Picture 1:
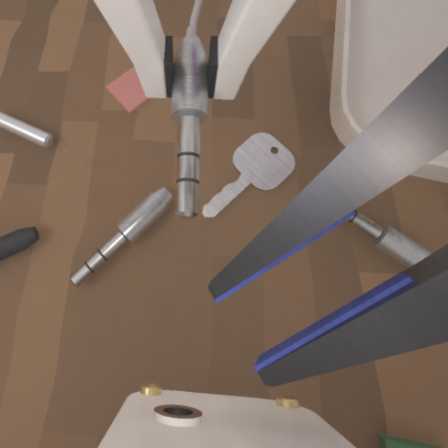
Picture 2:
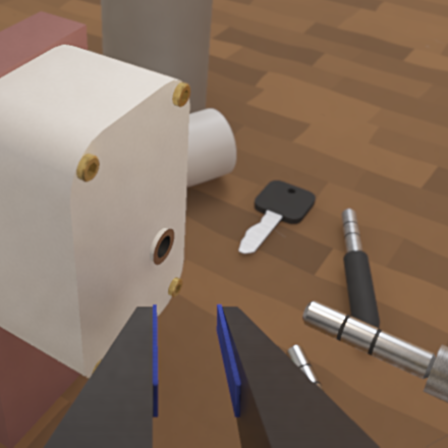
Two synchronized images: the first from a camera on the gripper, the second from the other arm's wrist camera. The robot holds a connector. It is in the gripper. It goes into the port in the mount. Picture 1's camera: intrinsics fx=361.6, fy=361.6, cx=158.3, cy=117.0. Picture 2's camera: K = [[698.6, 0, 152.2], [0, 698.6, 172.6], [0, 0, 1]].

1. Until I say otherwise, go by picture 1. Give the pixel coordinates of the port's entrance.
(178, 411)
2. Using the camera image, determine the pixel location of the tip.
(186, 217)
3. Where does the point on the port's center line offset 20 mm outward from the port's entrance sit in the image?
(181, 307)
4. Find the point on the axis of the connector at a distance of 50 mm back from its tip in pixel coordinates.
(190, 62)
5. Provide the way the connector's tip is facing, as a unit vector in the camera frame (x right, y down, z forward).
[-0.06, 0.89, -0.45]
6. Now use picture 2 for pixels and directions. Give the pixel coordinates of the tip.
(306, 311)
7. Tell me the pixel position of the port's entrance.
(163, 246)
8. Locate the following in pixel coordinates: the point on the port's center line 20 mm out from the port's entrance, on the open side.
(229, 276)
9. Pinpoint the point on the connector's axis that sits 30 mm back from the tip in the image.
(432, 368)
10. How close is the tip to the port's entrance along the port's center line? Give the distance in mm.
41.3 mm
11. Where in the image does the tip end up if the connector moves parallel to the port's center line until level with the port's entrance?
(162, 246)
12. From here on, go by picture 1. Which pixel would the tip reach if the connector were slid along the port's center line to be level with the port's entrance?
(181, 412)
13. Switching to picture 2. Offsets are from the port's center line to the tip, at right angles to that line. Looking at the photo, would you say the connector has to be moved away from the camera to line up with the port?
Yes
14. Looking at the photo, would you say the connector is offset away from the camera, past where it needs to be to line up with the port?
No
